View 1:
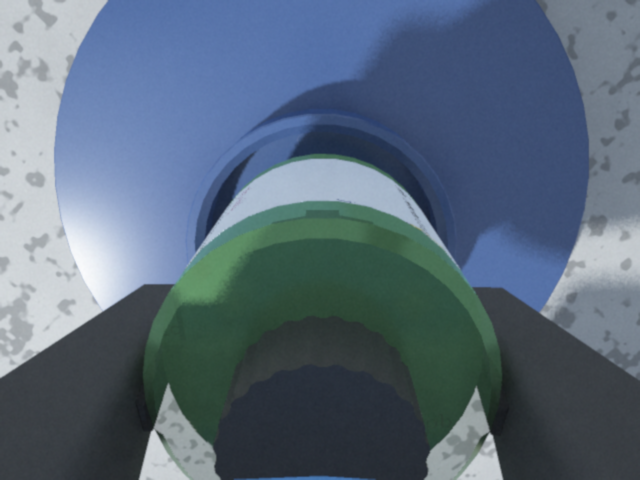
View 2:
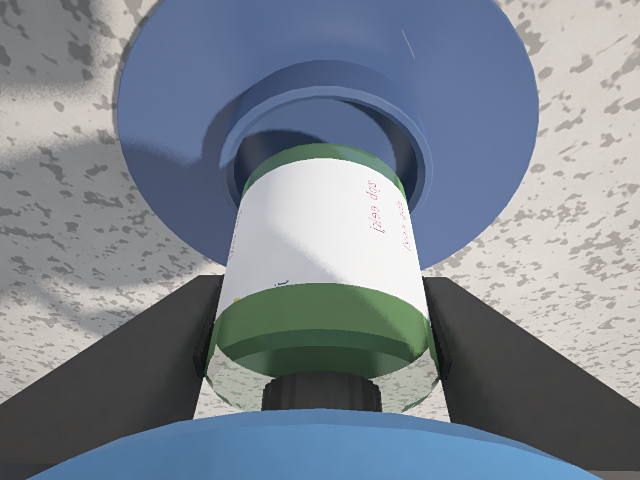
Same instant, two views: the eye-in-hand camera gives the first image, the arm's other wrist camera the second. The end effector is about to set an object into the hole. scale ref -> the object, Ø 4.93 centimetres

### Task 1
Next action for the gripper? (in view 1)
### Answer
It's lined up and straight, so push it straight in.
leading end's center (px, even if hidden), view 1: (323, 258)
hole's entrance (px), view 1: (321, 252)
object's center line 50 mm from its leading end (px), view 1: (322, 374)
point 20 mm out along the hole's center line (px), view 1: (320, 283)
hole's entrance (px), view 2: (325, 187)
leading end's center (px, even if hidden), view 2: (323, 207)
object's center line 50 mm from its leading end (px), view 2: (322, 365)
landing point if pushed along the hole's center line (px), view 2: (323, 190)
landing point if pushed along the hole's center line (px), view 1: (323, 248)
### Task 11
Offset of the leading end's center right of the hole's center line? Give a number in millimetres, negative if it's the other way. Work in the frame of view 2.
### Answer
-0.5
